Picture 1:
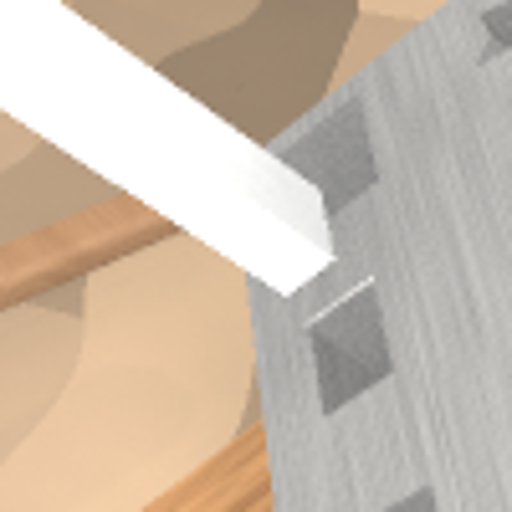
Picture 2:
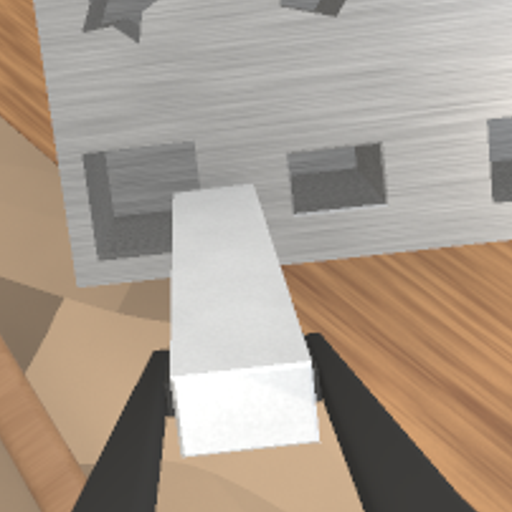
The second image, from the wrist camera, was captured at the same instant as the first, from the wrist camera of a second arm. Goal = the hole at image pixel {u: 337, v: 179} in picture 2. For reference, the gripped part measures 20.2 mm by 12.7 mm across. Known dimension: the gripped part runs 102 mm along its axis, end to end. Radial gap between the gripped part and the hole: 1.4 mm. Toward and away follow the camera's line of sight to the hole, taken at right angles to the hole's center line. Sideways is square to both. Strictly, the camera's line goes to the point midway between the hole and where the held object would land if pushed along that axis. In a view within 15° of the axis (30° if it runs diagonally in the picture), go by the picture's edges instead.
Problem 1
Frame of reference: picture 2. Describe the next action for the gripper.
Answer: Shift the gripped part 30.2 mm right and 8.5 mm toward the top of the picture. Then guide it straight in.
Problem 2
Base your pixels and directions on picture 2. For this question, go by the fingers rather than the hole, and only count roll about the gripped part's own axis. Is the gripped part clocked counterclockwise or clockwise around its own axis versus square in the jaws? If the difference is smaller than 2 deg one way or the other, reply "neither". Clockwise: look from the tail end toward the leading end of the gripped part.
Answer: neither
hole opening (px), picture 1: (346, 346)
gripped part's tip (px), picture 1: (305, 244)
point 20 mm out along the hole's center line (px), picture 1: (271, 291)
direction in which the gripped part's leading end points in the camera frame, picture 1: [0.74, 0.49, 0.46]
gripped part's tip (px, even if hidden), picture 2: (215, 211)
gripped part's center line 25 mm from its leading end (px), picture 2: (220, 242)
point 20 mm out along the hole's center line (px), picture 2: (350, 198)
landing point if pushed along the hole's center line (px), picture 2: (215, 211)
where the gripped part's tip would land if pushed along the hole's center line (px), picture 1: (307, 245)
